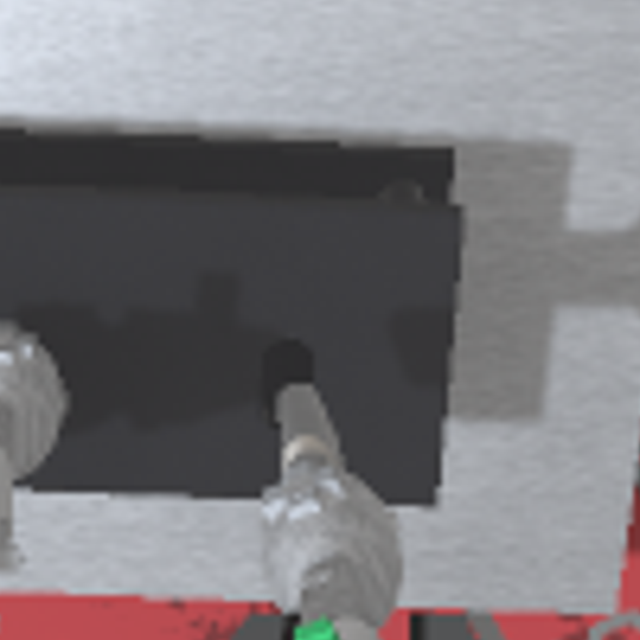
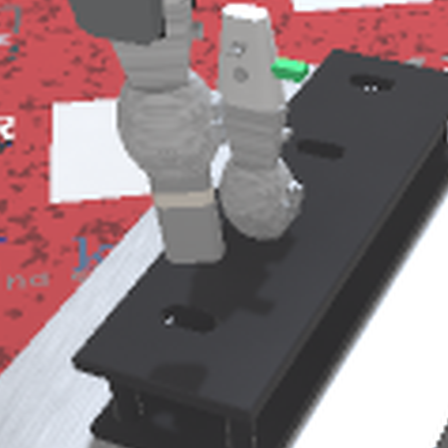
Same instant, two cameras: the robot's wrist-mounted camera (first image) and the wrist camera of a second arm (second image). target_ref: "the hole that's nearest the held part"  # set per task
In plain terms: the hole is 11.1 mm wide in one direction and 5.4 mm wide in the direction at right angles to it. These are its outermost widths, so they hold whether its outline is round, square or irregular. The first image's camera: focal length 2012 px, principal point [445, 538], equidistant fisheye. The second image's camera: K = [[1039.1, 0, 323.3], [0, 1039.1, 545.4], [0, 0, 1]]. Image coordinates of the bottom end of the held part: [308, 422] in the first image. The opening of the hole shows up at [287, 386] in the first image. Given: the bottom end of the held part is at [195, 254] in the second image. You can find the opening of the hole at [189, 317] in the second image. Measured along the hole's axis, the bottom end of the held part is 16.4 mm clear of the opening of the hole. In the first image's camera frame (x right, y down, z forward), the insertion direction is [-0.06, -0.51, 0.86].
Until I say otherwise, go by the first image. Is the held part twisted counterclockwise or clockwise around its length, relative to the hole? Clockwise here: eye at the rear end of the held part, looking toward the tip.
counterclockwise
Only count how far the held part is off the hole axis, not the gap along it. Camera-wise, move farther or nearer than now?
Farther
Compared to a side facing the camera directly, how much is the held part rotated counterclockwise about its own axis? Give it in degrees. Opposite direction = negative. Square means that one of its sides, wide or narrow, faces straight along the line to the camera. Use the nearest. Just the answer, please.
13
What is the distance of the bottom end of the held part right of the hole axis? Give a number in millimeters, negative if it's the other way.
2.2
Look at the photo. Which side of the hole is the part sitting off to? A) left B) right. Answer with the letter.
B
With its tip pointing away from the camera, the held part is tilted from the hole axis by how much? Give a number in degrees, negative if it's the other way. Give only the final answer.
-1
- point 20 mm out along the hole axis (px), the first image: [285, 476]
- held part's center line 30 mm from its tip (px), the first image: [335, 587]
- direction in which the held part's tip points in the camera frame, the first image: [-0.14, -0.52, 0.84]
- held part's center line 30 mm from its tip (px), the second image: [162, 90]
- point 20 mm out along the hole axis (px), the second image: [176, 223]
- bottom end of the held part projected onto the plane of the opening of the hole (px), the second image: [205, 330]
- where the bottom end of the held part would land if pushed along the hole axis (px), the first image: [308, 351]
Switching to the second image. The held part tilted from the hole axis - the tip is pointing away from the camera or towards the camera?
away
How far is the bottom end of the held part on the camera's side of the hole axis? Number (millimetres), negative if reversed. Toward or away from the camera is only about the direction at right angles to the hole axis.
4.0
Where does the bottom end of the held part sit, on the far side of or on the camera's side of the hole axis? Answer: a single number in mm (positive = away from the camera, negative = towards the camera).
-4.0
